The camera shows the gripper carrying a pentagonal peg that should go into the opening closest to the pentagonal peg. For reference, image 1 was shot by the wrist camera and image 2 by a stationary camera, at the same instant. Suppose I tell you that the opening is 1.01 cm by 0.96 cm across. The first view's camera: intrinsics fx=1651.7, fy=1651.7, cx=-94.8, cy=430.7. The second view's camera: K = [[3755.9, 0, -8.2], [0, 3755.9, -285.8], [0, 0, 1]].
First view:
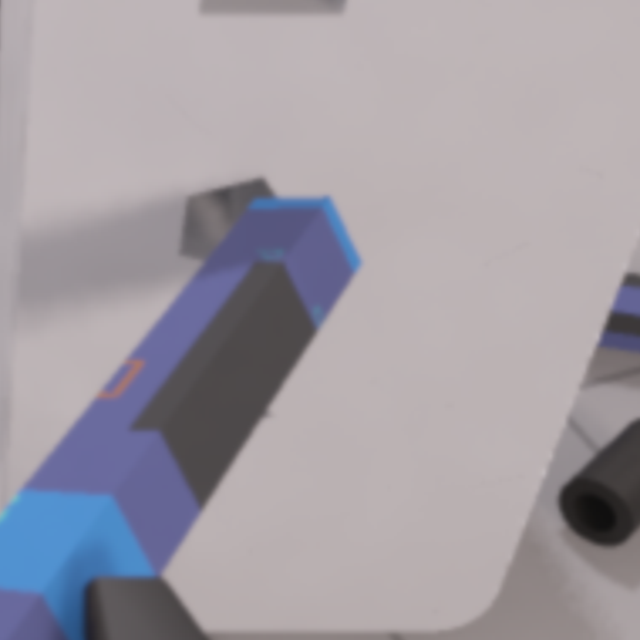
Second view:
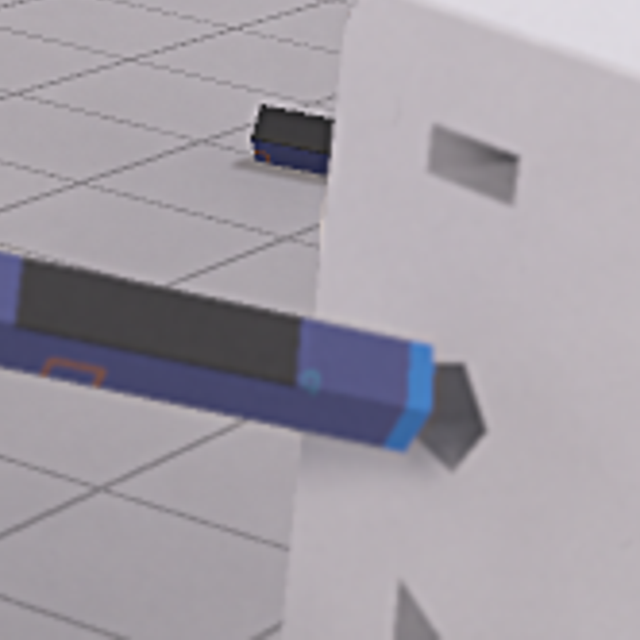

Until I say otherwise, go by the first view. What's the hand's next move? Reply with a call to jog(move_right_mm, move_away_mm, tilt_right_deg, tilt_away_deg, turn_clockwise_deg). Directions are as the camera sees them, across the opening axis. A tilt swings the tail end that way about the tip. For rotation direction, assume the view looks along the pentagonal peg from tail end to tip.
jog(-4.6, 2.5, 23, 20, 0)
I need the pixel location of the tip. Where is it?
[299, 245]
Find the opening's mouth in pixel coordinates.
[234, 225]
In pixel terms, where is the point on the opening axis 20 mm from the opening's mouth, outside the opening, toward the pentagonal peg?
[271, 393]
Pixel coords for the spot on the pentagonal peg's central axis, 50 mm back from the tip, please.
[33, 614]
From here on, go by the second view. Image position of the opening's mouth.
[445, 411]
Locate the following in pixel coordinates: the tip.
[414, 393]
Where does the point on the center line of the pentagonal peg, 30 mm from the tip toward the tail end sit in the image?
[76, 321]
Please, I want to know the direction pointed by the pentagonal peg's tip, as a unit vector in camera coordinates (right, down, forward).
[0.96, 0.23, 0.17]
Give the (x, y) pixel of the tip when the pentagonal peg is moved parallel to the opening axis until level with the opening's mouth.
[478, 382]
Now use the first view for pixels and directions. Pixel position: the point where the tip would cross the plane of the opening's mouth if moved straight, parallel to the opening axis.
[284, 188]
